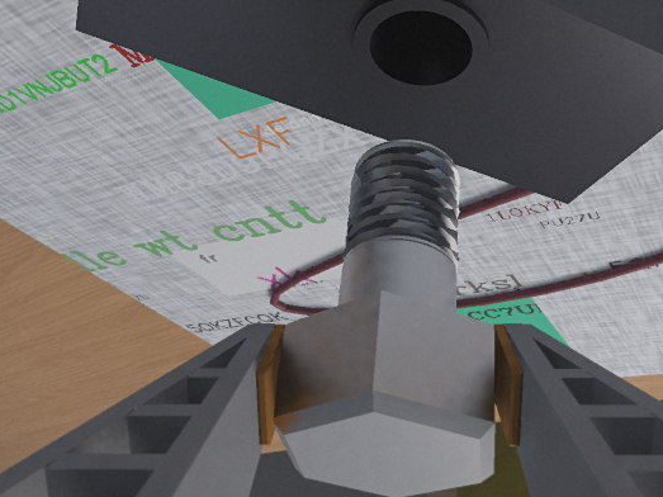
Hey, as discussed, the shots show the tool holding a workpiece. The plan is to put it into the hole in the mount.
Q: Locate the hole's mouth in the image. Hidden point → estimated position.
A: (420, 50)
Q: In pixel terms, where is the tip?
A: (406, 175)
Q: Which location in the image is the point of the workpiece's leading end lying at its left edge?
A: (357, 171)
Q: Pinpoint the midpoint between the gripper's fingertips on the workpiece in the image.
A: (389, 356)
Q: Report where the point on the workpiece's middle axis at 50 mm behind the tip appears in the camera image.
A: (388, 422)
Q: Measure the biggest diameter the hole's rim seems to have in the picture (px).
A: 103 px
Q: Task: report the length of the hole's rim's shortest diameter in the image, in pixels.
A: 74 px
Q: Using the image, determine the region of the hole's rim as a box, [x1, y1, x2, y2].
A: [369, 10, 472, 85]
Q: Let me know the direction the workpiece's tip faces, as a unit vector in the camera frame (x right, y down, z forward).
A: [0.08, -0.83, 0.55]
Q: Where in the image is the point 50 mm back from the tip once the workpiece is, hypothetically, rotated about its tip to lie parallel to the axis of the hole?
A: (375, 437)
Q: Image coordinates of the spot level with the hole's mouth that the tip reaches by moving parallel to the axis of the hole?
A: (420, 49)
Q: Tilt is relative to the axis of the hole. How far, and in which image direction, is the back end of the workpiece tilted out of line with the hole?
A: 2° to the right
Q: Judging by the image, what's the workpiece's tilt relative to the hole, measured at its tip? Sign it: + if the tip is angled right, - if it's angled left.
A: -2°
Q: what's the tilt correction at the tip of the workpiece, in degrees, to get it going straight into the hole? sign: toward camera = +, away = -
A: +8°
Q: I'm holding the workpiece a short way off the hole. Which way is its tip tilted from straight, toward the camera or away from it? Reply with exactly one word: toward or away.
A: away
